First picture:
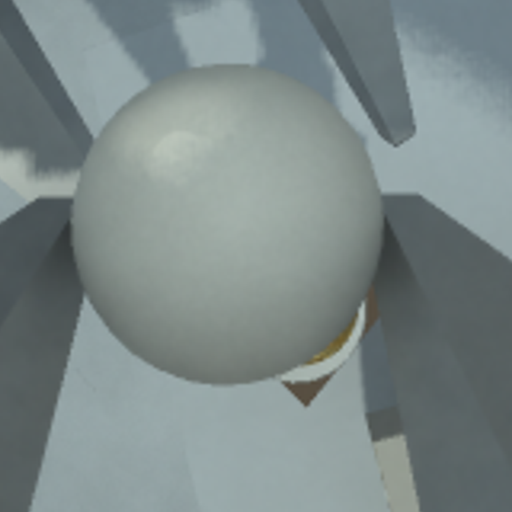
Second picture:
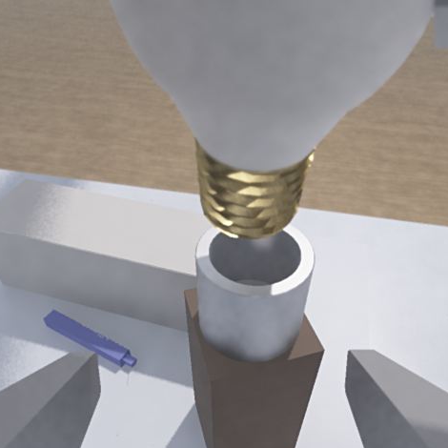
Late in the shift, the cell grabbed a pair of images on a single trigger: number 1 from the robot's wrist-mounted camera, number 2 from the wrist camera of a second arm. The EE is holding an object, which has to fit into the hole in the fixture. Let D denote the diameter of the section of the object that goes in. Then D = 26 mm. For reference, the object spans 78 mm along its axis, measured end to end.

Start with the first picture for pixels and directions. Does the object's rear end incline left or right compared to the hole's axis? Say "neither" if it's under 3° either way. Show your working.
Leading end at (301, 303)
50 mm back along its center line: (237, 227)
If it were straight, that would be at (287, 311)
The difference has a component of 50.4 px left
At about 6.45 px/mm, that's 50.4 / 6.45 = 7.8 mm
Its rear end leans asin(7.8 / 50) = 9° that way, so its leading end points right
Final answer: Left
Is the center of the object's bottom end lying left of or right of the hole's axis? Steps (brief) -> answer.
Leading end at (301, 303), hole at (293, 303)
Gap along the axis ≈ 17.2 mm
Pushed straight in, it lands at (304, 301)
Its miss has a component of 11.0 px right
Scale that way ≈ 4.24 px/mm
Offset = 11.0 / 4.24 = 2.6 mm
Final answer: Right
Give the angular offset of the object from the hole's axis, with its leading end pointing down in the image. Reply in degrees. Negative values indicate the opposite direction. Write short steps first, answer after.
Leading end at (301, 303)
50 mm back along its center line: (237, 227)
If it were straight, that would be at (287, 311)
The difference has a component of 84.7 px up in the image
At about 6.81 px/mm, that's 84.7 / 6.81 = 12.4 mm
Its rear end leans asin(12.4 / 50) = 14° that way, so its leading end points down in the image
Final answer: 14
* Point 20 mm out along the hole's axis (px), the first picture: (288, 305)
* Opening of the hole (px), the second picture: (255, 251)
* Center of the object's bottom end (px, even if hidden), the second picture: (249, 200)
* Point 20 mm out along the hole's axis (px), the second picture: (259, 193)
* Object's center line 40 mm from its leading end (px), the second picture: (262, 59)
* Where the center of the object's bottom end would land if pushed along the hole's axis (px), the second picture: (246, 249)
